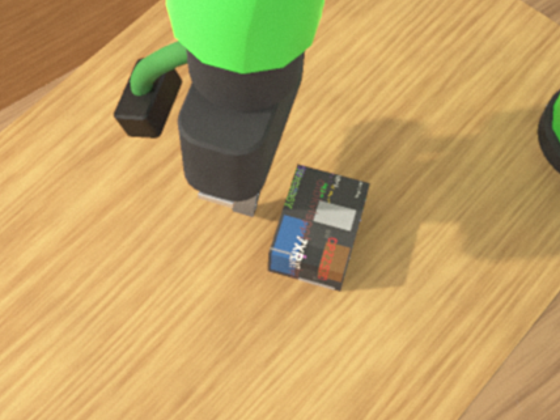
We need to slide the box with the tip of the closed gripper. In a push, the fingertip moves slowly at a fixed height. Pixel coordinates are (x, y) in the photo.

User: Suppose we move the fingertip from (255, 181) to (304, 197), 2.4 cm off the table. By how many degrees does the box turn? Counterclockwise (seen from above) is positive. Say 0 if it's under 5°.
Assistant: -13
